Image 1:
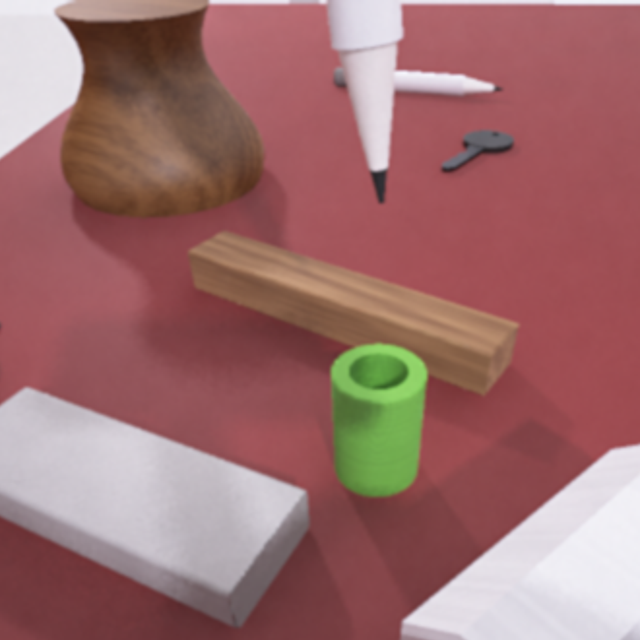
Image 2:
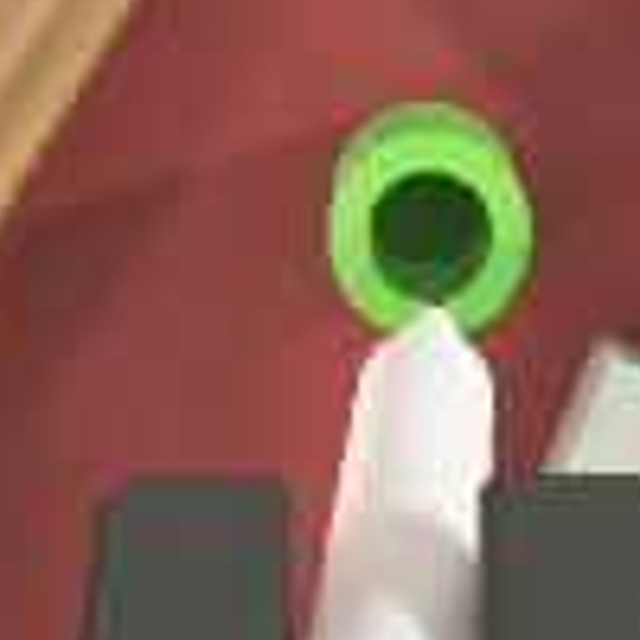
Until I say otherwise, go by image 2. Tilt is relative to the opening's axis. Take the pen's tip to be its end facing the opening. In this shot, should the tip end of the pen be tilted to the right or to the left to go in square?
It should be tilted to the left.

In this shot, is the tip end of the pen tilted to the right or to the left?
It's tilted to the right.

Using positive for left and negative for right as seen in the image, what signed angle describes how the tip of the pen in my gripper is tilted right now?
-3°

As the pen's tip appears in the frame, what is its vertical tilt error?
Tip tilted up
